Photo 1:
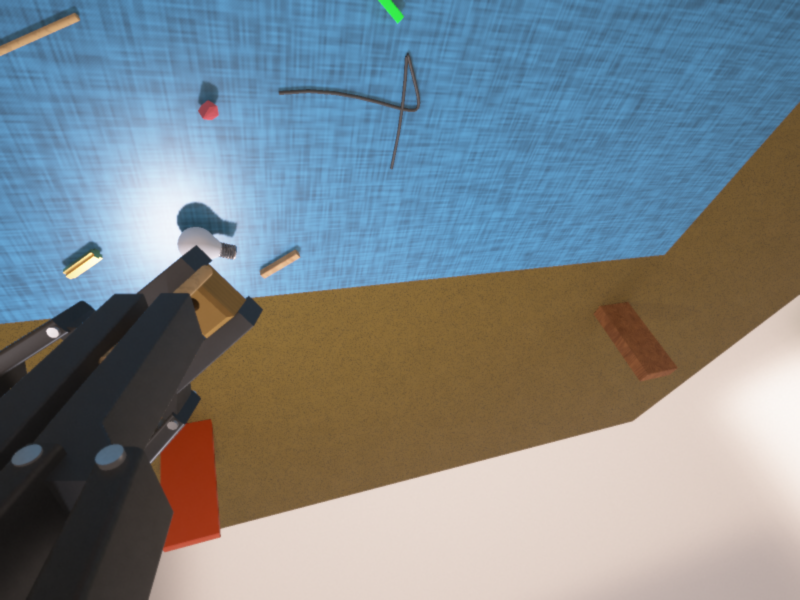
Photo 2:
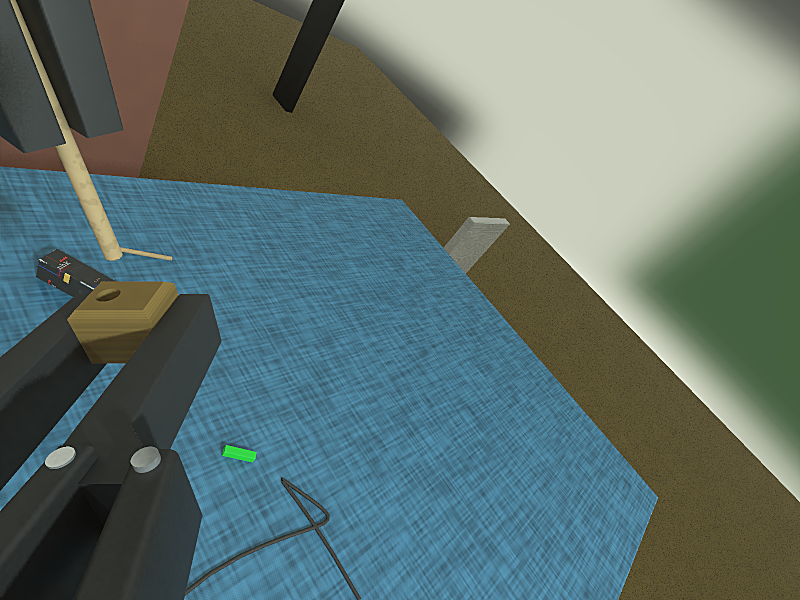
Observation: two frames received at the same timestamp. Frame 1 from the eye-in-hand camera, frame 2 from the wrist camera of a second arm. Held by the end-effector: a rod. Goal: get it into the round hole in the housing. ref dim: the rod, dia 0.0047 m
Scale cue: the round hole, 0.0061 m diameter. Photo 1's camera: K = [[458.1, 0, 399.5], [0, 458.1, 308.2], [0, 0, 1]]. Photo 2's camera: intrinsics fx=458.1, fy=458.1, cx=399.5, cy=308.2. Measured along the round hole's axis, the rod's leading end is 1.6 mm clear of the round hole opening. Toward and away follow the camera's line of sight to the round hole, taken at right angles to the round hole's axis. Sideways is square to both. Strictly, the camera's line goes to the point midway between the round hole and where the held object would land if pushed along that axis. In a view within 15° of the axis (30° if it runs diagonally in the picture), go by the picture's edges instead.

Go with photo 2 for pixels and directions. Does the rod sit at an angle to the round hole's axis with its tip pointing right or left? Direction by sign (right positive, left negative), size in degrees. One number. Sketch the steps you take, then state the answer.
Tip at [114, 257]
30 mm back along its center line: [71, 158]
If it were straight, that would be at [71, 158]
The difference has a component of 0.0 px left
At about 4.47 px/mm, that's 0.0 / 4.47 = 0.0 mm
Its back end leans asin(0.0 / 30) = 0° that way
Answer: 0
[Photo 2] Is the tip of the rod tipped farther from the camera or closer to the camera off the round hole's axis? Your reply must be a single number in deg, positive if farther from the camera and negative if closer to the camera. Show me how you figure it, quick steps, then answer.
Tip at [114, 257]
30 mm back along its center line: [71, 158]
If it were straight, that would be at [71, 158]
The difference has a component of 0.0 px farther from the camera
At about 1.19 px/mm, that's 0.0 / 1.19 = 0.0 mm
Its back end leans asin(0.0 / 30) = 0° that way
Answer: 0
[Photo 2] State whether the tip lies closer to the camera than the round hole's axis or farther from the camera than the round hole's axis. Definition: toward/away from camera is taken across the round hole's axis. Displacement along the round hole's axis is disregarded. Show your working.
Photo 2: tip at [114, 257], round hole at [108, 294]
Photo 1: tip at [206, 270], round hole at [191, 304]
Let g be the gap along the axis, d the offset away from photo 2's camera, and s the offset to the right in photo 2
s ≈ 5.4 mm
In photo 2 it looks 9.7 mm out along the axis: 0.87 g + 0.49 d - 0.01 s = 9.7
In photo 1 it looks -13.1 mm out along the axis: 0.58 g - 0.69 d - 0.43 s = -13.1
Solving: g = 1.6 mm, d = 17.0 mm
Answer: Farther
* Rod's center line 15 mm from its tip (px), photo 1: [190, 286]
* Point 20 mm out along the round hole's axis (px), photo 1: [168, 328]
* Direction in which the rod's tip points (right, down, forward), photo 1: [0.01, -0.44, 0.90]
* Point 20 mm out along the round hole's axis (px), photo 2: [76, 228]
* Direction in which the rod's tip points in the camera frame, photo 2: [0.00, 0.80, 0.60]
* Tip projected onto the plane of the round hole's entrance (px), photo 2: [116, 262]
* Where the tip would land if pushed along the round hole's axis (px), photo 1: [208, 269]
